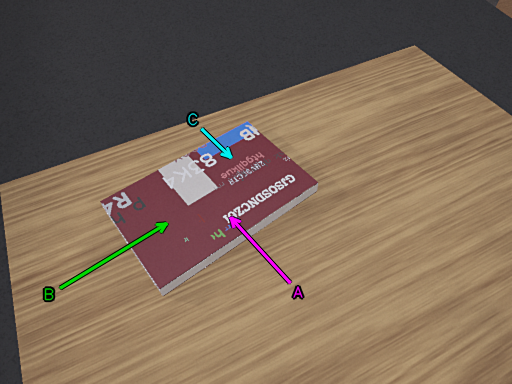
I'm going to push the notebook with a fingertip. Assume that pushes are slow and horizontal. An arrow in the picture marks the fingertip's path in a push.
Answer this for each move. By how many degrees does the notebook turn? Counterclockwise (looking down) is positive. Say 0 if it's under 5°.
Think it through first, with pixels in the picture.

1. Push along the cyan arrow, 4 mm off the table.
Center of mass: [211, 196]
Path: [202, 129] to [230, 156]
Looking along the push, its line passes 35 mm left of the center of mass.
Pushing on the left turns it clockwise.
Answer: -15
